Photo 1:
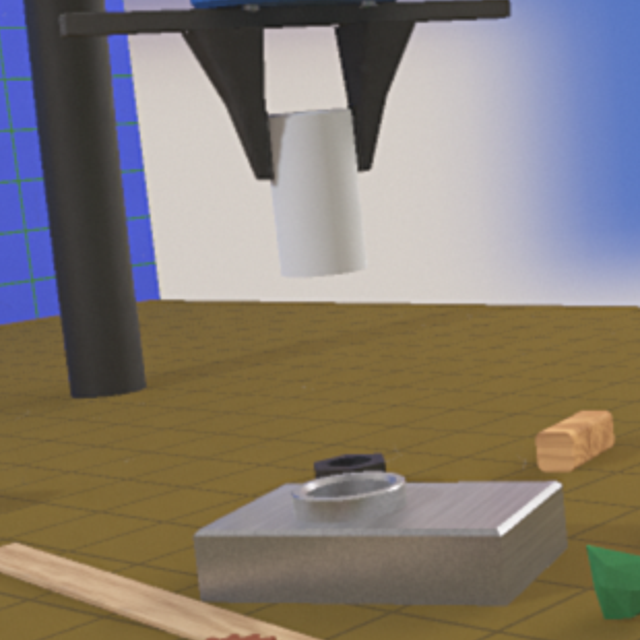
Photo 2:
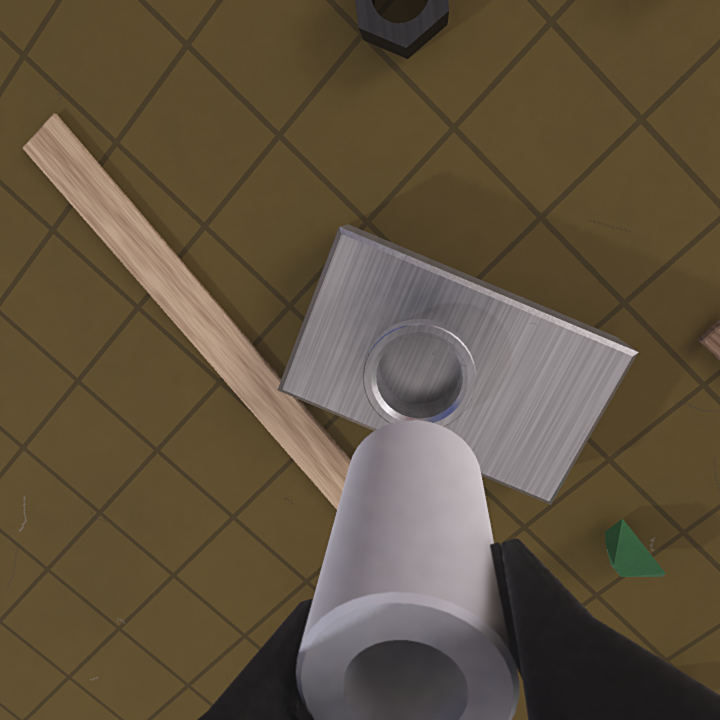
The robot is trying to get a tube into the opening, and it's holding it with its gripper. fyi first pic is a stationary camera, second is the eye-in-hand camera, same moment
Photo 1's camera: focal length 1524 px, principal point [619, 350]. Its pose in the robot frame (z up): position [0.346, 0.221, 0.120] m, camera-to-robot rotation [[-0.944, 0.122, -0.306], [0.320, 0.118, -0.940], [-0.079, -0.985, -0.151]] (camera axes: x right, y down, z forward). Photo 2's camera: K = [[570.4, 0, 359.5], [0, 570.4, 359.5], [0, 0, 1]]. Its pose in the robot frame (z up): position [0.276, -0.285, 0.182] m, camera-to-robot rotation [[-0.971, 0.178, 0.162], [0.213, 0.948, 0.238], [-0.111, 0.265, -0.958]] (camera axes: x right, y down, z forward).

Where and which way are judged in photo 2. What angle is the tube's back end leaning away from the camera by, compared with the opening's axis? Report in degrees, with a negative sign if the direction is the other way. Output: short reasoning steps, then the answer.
If it were straight, the tube would be seen about 27° from end-on
It's seen about 29° from end-on
Its back end leans 29 - 27 = 2° farther from the camera, so its tip points closer to the camera
Answer: 2
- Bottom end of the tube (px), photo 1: [324, 270]
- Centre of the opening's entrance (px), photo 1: [348, 485]
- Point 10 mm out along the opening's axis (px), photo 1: [345, 453]
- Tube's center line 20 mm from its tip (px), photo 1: [317, 203]
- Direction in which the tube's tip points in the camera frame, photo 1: [0.07, 0.98, 0.19]
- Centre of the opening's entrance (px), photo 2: [419, 379]
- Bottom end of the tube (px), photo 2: [414, 481]
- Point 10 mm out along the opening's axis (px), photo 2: [418, 389]
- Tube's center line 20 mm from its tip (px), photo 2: [411, 545]
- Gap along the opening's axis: 65.5 mm
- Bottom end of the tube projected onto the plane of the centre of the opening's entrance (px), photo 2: [418, 379]
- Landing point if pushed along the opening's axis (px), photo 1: [347, 485]
